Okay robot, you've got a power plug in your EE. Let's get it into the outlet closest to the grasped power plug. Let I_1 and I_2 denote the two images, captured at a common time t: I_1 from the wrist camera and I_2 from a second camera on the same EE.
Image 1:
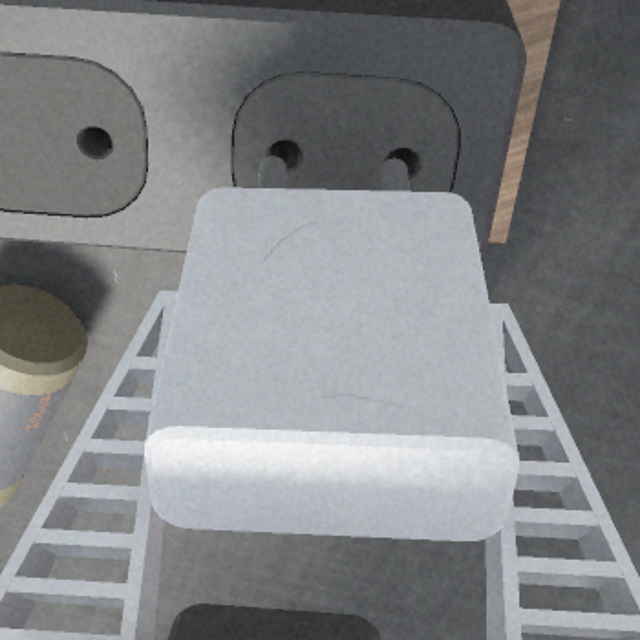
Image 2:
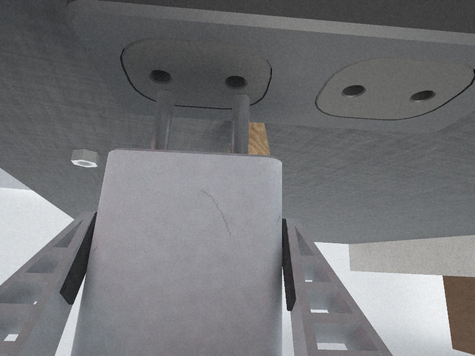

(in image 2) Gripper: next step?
Tilt the power plug's rear end 2 degrees further from the camera, pivoting on its tip. Twist it 3 degrees clockwise, as seen from its rear end. Shift the power plug 1.7 mm to the left. Then push it straight in.
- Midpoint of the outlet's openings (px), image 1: (343, 160)
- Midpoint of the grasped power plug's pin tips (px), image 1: (333, 167)
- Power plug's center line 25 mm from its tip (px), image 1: (331, 261)
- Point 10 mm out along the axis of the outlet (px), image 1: (343, 191)
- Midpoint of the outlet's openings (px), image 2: (198, 80)
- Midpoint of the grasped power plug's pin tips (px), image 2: (204, 95)
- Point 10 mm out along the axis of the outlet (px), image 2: (195, 115)
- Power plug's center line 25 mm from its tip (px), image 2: (195, 189)
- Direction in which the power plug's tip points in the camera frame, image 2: [0.04, -0.95, 0.31]
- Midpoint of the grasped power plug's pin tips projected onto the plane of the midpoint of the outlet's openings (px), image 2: (205, 81)
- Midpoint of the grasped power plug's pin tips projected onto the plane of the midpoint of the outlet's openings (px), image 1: (333, 156)
